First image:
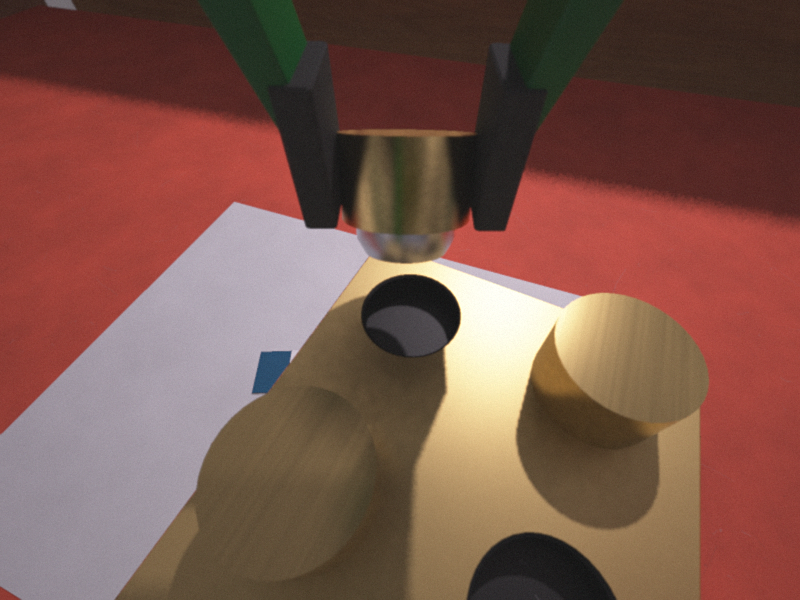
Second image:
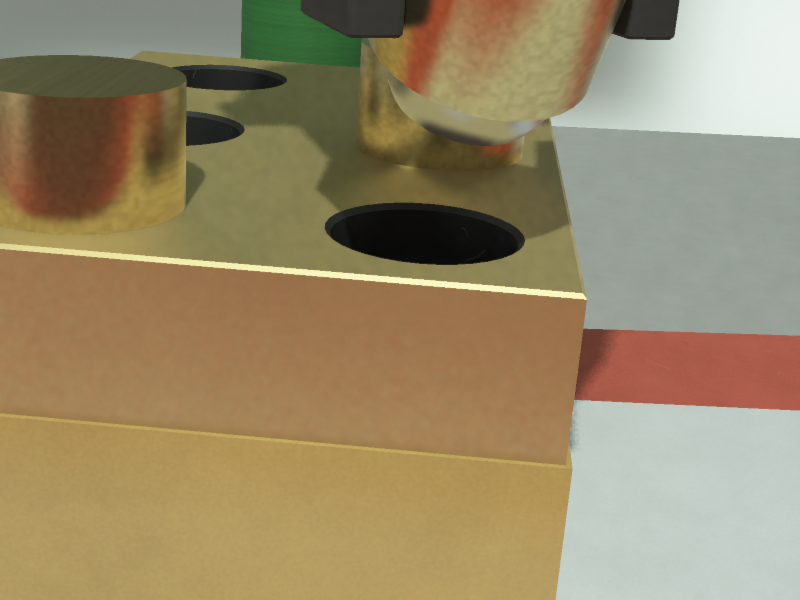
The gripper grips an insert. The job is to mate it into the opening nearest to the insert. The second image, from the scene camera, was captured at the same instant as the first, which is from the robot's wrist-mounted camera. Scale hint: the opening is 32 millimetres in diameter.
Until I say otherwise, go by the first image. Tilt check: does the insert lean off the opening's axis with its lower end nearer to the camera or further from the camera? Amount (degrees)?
27 degrees nearer
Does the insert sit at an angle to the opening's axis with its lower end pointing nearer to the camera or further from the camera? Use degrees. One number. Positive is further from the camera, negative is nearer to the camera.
-27
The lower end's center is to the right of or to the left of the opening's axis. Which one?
Left
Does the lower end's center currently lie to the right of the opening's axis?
No
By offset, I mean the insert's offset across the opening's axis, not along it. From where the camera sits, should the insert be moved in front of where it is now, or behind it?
in front
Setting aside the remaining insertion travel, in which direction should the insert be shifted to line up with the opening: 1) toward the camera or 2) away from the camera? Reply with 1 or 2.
1
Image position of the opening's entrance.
[411, 312]
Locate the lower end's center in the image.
[405, 249]
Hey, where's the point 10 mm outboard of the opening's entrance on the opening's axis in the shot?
[411, 294]
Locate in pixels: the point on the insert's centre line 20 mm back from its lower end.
[406, 179]
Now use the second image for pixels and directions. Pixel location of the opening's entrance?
[424, 231]
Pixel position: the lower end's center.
[463, 96]
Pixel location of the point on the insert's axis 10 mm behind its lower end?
[480, 44]
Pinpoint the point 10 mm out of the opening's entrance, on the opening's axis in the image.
[429, 174]
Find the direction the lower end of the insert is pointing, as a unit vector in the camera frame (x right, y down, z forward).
[-0.22, 0.67, 0.71]
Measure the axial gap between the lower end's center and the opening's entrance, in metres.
0.0244
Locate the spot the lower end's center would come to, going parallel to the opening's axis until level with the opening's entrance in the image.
[451, 241]
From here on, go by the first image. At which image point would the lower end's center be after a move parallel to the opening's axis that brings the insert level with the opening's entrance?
[404, 297]
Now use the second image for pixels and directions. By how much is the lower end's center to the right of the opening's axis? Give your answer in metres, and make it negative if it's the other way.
0.0046
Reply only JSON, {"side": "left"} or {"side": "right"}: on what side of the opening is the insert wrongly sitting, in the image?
{"side": "right"}
